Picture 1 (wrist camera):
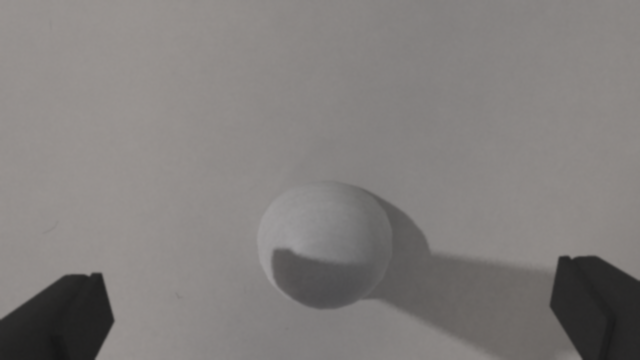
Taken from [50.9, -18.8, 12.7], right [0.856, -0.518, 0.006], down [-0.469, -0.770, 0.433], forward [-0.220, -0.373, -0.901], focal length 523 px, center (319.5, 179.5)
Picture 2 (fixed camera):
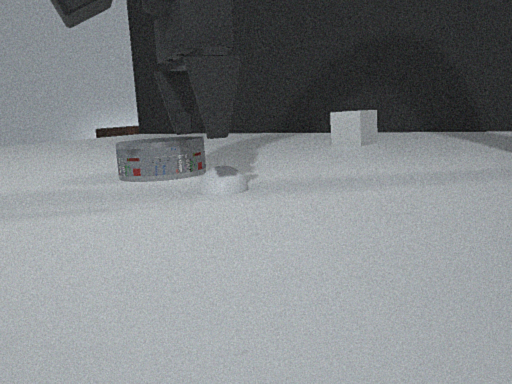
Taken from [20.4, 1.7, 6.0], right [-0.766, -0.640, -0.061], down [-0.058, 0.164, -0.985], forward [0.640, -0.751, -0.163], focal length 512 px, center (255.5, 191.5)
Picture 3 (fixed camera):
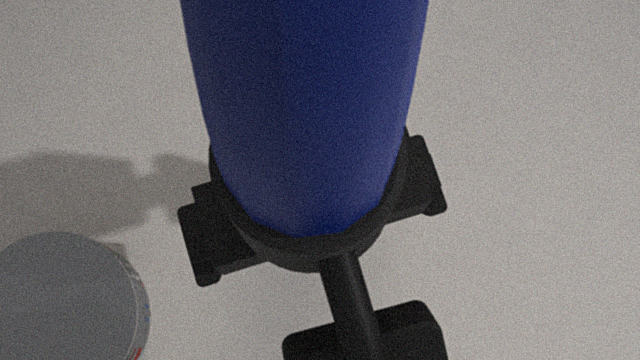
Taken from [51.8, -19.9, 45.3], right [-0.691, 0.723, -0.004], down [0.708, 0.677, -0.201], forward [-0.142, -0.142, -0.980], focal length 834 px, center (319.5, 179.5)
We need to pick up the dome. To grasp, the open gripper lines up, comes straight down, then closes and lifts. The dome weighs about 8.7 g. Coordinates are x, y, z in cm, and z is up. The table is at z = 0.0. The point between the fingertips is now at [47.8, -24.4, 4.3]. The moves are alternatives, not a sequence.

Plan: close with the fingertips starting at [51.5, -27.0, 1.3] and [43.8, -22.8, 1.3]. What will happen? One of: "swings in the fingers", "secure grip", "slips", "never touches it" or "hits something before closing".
slips

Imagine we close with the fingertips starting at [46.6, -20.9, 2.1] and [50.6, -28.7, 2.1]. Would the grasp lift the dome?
No
